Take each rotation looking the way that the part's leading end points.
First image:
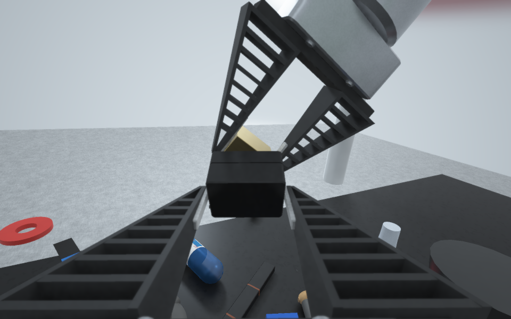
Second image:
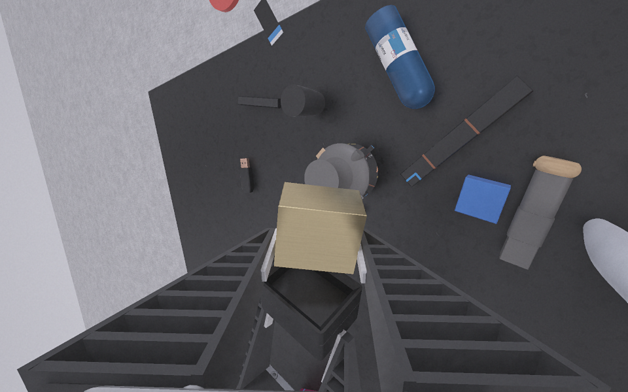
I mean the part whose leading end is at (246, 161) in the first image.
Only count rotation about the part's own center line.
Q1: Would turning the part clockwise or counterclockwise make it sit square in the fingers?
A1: clockwise
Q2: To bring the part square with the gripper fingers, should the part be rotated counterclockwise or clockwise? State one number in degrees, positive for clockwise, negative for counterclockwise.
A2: 2
